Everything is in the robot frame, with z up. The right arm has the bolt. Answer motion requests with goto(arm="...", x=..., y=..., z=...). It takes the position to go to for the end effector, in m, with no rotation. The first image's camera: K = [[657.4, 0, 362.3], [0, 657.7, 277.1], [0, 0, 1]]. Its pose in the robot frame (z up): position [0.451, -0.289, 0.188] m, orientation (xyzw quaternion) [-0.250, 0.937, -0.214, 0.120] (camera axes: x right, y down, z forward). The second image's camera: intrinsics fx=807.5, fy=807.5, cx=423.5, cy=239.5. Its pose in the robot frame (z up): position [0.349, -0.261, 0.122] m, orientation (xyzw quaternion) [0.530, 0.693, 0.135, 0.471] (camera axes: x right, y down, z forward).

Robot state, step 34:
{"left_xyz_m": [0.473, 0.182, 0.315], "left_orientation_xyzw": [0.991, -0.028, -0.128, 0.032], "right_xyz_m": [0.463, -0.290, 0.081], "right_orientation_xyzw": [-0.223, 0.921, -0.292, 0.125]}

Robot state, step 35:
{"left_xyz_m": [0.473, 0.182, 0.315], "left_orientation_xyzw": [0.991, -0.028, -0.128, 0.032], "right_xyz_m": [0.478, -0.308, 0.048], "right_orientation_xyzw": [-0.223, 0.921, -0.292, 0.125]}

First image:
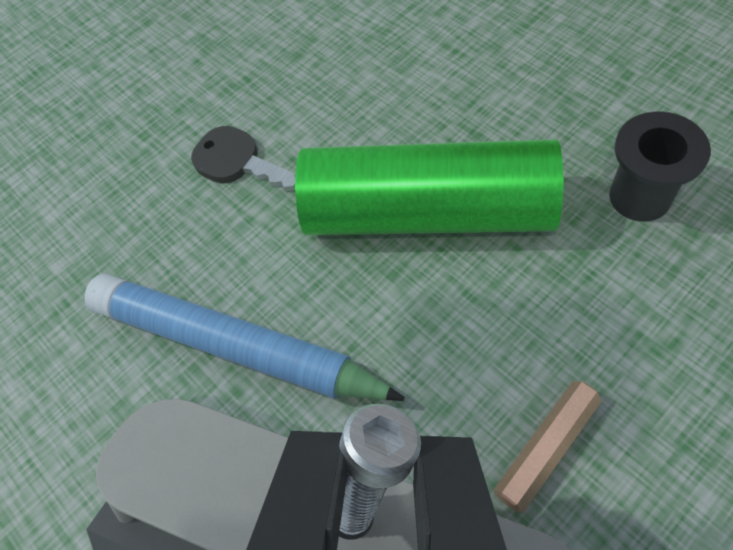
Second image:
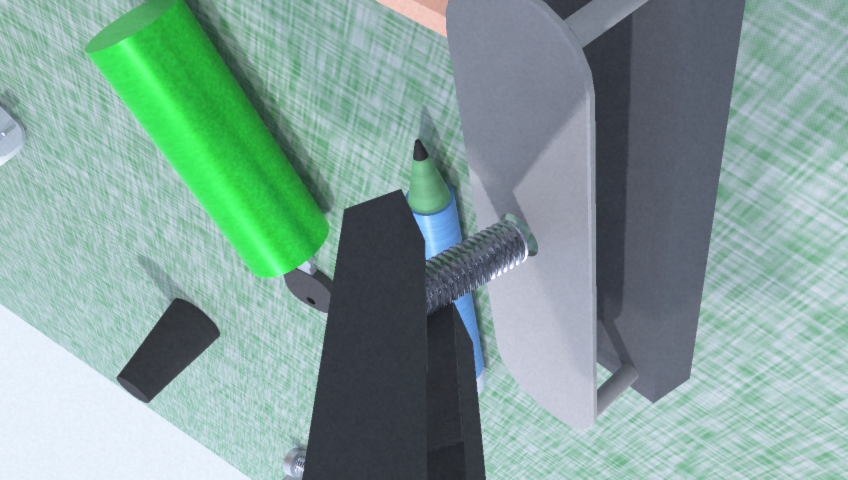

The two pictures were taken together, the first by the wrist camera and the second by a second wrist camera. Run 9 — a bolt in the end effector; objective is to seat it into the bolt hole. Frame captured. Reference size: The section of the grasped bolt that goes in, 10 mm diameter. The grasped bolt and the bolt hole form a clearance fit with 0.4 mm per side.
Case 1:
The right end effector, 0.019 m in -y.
goto(arm="right", x=0.478, y=-0.327, z=0.048)

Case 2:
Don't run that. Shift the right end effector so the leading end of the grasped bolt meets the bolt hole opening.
goto(arm="right", x=0.478, y=-0.308, z=0.046)

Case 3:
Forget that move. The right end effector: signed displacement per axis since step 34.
[0.015, -0.018, -0.033]
